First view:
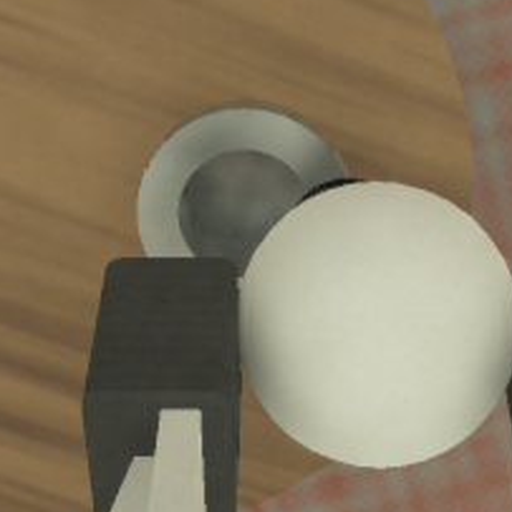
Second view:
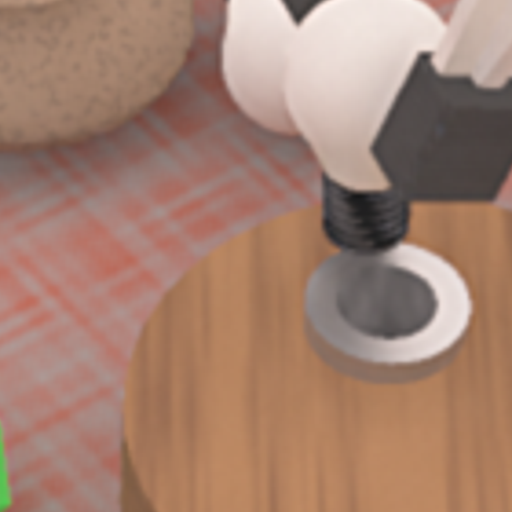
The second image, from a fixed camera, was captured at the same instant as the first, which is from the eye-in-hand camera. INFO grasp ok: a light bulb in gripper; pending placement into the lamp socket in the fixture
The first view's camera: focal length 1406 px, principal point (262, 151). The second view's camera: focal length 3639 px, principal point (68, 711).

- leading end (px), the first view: (345, 234)
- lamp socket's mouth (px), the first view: (244, 214)
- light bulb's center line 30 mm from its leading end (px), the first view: (383, 341)
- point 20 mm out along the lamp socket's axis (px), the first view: (237, 280)
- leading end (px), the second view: (365, 227)
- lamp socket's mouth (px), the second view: (387, 301)
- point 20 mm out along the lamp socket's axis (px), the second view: (400, 193)
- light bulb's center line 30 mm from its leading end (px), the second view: (372, 51)
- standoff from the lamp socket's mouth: 4 mm
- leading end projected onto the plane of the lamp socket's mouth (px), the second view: (363, 248)
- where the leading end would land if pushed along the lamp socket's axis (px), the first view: (343, 222)
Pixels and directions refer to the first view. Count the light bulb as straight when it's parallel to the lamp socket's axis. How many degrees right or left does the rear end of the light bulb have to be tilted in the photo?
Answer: 3° left.
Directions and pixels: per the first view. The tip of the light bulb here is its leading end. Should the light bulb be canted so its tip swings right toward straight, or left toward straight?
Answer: Right
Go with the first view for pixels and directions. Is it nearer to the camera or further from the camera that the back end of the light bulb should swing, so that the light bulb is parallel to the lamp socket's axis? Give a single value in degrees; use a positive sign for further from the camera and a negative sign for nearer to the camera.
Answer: 1
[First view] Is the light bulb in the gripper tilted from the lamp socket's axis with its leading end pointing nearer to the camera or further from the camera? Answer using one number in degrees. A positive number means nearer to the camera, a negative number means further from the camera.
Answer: -1
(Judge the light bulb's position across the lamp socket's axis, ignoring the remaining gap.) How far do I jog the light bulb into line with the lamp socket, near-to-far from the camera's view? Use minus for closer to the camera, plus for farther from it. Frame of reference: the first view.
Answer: -1 mm
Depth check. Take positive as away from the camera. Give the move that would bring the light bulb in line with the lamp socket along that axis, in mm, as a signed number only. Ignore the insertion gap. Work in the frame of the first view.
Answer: -1
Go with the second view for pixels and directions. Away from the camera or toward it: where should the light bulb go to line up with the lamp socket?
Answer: Toward it
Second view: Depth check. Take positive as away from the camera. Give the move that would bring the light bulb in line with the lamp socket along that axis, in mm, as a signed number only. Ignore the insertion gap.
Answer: -9
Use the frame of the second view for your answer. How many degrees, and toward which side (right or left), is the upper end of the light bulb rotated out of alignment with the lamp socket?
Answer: 3° to the left
